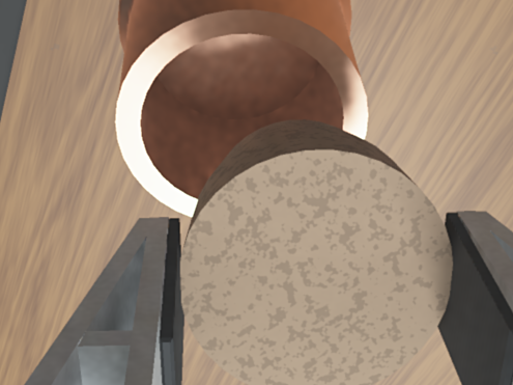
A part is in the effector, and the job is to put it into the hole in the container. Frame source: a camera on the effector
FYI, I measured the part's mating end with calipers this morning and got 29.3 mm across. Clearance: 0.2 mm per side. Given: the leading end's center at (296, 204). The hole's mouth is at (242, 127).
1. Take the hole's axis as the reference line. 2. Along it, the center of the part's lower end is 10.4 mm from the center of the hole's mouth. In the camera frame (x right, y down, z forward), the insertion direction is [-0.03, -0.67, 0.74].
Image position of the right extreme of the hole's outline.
(343, 116)

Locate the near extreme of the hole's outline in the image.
(230, 34)

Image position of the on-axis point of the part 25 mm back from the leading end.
(315, 280)

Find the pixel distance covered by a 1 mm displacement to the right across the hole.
6.9

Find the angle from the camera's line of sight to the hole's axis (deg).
33 degrees

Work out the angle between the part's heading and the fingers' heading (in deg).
7 degrees

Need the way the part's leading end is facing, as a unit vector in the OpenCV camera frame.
[-0.01, -0.41, 0.91]

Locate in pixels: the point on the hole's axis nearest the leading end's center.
(244, 169)

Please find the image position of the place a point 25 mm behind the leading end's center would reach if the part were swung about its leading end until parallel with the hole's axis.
(314, 334)

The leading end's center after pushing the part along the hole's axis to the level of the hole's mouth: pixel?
(290, 161)

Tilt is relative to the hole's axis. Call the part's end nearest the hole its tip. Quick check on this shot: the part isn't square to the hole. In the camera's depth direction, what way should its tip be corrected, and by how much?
Toward the camera, 18°

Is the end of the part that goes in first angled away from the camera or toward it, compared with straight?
away

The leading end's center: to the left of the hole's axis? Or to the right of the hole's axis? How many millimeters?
right, 6.6 mm

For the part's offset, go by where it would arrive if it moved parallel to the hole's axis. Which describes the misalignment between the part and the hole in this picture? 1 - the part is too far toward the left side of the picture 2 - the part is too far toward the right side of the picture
2

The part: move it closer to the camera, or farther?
Closer

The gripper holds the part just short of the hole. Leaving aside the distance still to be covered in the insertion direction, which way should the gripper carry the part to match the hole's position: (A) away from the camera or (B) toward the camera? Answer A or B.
B
